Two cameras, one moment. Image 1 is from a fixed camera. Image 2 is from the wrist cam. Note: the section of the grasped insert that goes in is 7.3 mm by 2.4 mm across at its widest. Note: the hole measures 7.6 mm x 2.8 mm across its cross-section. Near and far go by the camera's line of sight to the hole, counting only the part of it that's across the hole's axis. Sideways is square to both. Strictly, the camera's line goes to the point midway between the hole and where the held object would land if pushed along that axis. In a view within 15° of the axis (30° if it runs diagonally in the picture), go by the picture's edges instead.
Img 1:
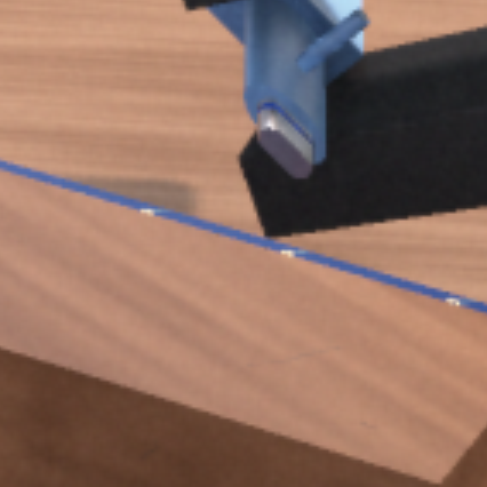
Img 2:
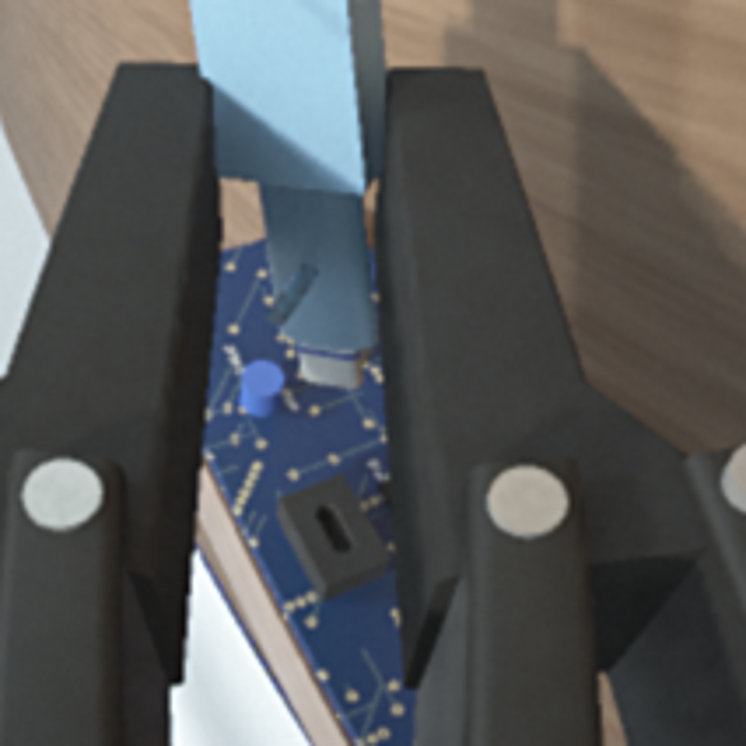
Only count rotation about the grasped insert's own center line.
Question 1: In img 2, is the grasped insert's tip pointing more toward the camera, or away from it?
away
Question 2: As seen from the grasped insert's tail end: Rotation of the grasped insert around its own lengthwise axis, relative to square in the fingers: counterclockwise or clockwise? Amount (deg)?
23° clockwise
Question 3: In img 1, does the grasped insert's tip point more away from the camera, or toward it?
toward
